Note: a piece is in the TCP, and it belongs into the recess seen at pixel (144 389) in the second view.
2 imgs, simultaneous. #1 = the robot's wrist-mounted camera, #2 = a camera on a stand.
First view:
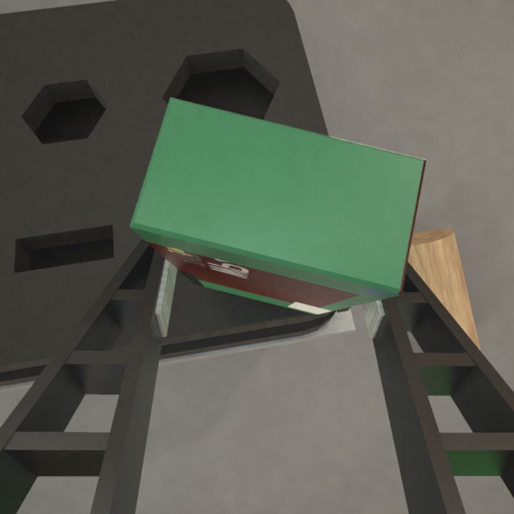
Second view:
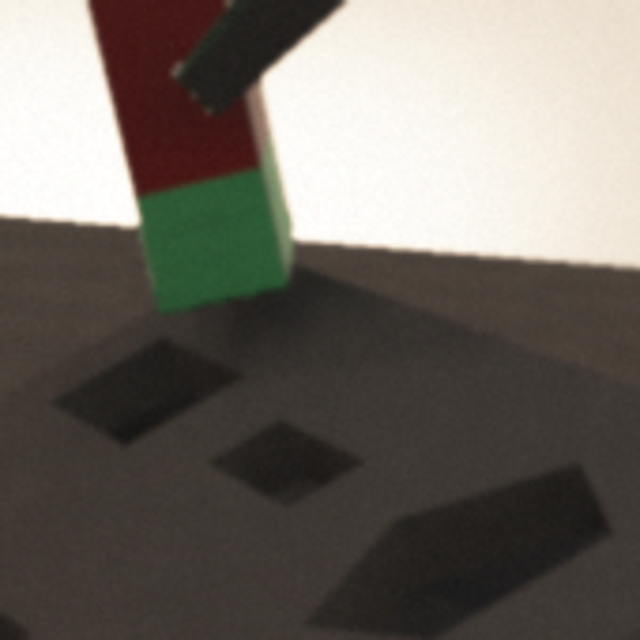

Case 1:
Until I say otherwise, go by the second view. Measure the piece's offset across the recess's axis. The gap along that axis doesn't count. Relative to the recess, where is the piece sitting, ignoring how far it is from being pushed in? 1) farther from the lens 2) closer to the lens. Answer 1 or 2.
1

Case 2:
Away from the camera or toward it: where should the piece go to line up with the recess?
Toward it

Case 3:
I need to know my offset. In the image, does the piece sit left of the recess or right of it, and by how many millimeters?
Right of it, 14.5 mm

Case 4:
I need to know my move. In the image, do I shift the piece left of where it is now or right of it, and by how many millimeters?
Left of it, 14.5 mm

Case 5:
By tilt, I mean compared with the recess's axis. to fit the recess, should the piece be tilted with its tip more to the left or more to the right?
right

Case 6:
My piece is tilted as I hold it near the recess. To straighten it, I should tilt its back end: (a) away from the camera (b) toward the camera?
b

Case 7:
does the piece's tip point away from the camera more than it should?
no
